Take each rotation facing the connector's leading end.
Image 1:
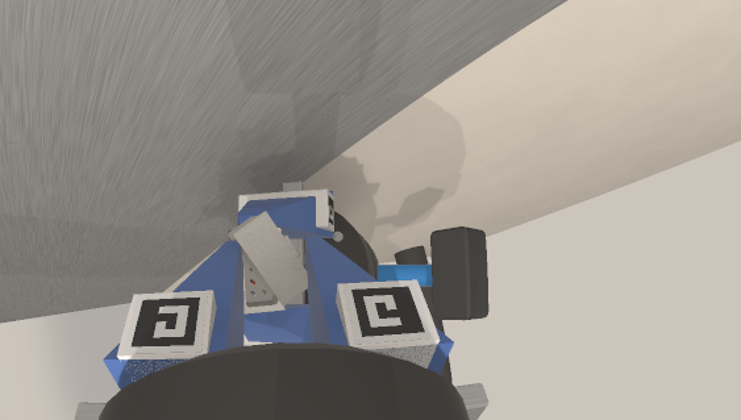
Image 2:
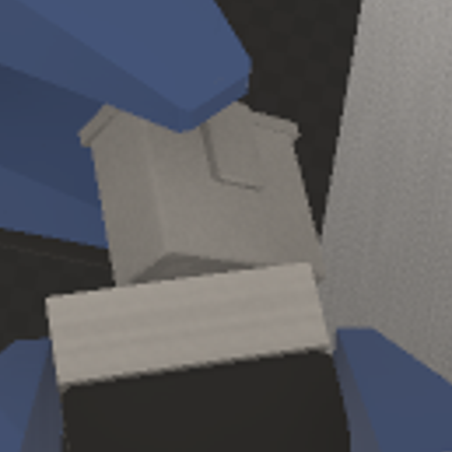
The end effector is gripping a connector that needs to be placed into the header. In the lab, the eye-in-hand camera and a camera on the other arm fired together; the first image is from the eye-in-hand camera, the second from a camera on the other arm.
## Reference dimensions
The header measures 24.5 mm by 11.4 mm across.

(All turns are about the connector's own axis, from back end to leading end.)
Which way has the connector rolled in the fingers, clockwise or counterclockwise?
Clockwise
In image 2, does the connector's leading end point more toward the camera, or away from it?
Toward
